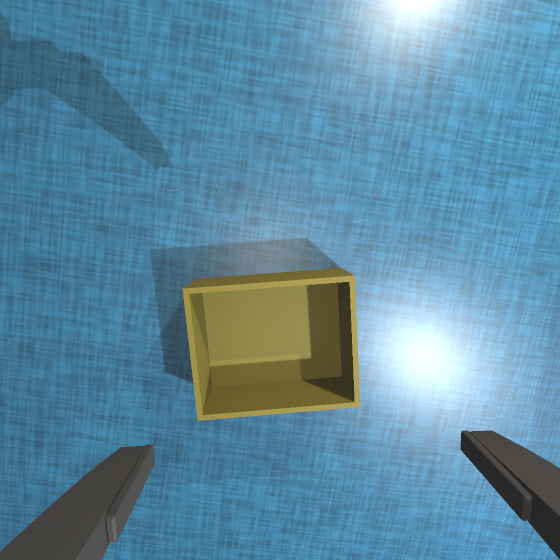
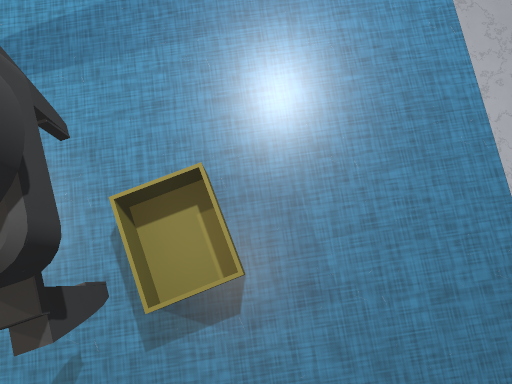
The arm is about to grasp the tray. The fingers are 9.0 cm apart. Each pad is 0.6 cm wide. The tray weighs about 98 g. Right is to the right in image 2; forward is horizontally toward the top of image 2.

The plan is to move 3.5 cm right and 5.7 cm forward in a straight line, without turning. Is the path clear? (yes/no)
yes
